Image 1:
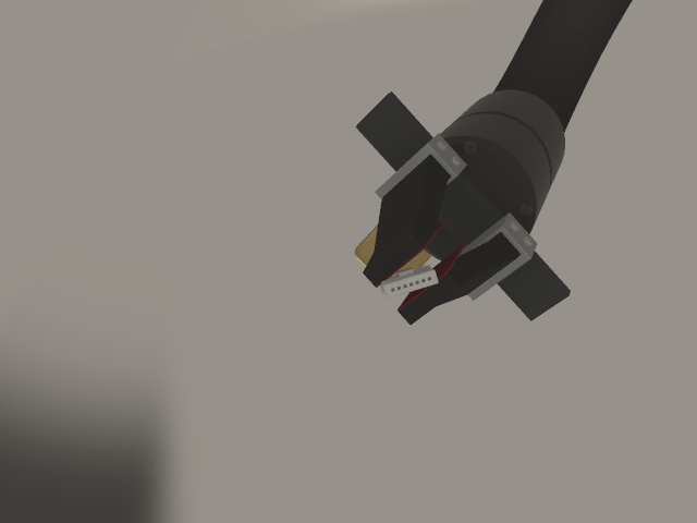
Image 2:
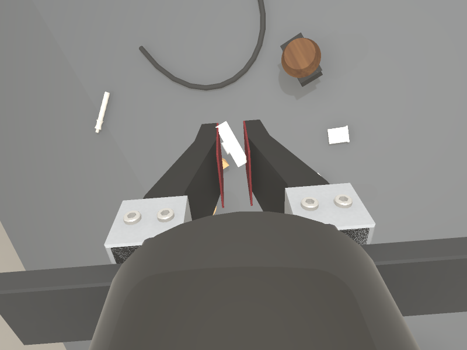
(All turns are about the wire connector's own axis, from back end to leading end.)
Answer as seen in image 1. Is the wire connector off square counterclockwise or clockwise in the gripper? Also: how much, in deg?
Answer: 25.3° clockwise

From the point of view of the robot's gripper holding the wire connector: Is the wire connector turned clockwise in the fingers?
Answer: no

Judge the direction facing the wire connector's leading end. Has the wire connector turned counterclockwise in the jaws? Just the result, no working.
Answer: no

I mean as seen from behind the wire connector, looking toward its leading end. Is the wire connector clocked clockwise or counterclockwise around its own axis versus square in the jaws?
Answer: counterclockwise
